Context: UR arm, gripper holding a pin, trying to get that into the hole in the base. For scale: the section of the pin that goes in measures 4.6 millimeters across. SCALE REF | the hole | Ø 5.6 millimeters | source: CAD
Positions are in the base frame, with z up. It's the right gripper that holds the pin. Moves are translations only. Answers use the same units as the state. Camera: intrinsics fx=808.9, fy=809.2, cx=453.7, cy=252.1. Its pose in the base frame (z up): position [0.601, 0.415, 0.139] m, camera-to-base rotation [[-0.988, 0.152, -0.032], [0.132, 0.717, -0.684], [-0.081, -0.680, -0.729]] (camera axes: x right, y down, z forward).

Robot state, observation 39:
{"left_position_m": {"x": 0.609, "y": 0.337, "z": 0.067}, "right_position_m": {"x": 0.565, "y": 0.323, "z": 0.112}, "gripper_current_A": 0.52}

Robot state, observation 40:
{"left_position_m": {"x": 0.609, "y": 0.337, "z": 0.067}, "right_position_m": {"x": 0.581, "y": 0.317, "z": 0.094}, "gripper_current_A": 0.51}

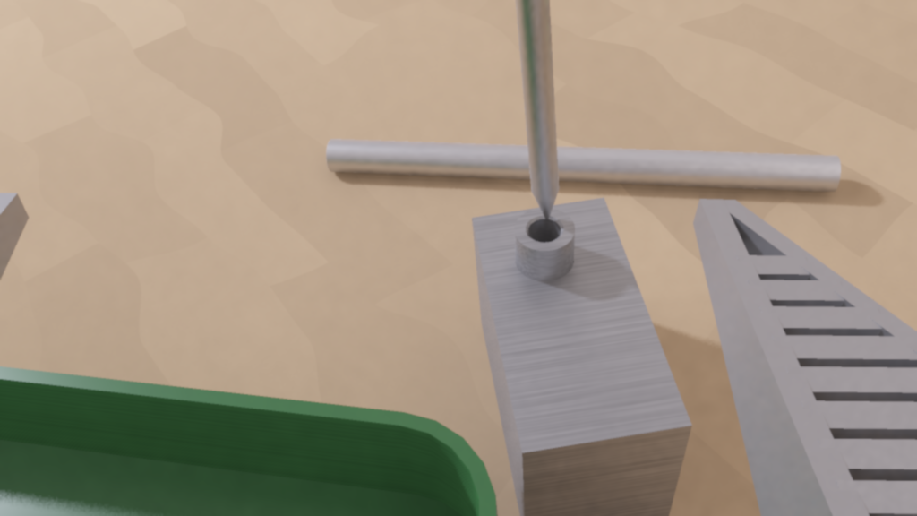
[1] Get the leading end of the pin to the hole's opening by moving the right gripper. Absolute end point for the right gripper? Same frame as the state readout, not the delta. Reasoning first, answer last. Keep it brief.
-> Now at {"x": 0.581, "y": 0.317, "z": 0.094}
Move by {"x": 0.001, "y": 0.002, "z": 0.000}
x: 0.581 + 0.001 = 0.582
y: 0.317 + 0.002 = 0.319
z: 0.094 + 0.000 = 0.094
Final answer: {"x": 0.582, "y": 0.319, "z": 0.094}
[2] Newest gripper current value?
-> 0.51 A
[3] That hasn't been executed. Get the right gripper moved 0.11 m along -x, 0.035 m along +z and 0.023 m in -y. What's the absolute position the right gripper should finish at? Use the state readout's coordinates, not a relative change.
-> {"x": 0.471, "y": 0.294, "z": 0.129}
